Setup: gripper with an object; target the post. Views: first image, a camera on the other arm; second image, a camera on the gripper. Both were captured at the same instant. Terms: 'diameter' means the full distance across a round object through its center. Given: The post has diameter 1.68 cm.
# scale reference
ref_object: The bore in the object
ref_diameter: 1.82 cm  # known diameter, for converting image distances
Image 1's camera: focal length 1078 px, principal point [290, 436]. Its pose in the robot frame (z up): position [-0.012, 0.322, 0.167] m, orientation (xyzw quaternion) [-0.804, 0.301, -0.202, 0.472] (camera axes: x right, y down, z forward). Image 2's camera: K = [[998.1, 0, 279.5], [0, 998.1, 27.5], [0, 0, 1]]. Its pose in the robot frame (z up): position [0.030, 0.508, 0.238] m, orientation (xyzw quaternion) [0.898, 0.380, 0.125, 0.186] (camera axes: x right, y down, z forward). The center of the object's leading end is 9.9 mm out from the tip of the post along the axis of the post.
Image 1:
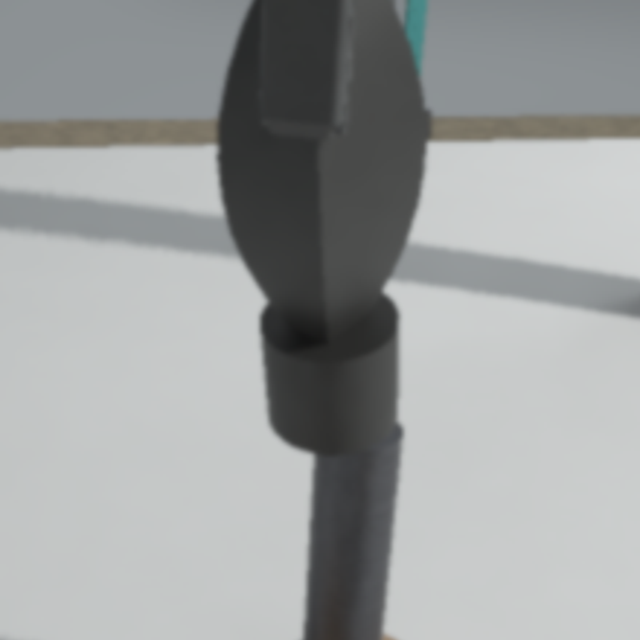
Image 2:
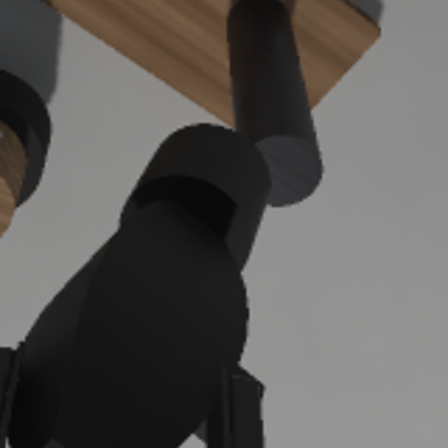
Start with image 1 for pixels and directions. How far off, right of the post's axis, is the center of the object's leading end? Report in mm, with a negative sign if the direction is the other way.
-4.9
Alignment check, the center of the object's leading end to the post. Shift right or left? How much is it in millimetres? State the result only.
4.9 mm right
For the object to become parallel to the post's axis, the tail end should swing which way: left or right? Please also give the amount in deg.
4.2° right
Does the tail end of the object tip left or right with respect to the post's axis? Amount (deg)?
4.2° left
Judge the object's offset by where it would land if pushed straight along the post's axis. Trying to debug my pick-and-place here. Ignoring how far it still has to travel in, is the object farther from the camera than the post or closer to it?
Closer
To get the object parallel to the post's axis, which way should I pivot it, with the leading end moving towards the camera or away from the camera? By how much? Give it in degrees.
14.3° towards
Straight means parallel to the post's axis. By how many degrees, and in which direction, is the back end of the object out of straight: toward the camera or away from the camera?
14.3°, toward the camera
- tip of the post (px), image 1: [359, 427]
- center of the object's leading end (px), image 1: [332, 412]
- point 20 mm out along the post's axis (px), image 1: [367, 328]
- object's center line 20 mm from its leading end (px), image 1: [329, 317]
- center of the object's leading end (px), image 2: [211, 178]
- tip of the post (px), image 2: [280, 171]
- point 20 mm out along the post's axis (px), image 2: [290, 233]
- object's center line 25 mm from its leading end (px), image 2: [176, 252]
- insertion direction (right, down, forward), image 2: [-0.08, -0.43, 0.90]
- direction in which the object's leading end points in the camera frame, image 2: [0.16, -0.34, 0.93]
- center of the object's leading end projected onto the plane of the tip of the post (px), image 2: [210, 149]
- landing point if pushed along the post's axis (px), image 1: [329, 462]
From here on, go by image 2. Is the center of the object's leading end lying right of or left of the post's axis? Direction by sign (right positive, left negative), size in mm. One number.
-13.3
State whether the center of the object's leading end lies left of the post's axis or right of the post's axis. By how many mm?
13.3 mm left
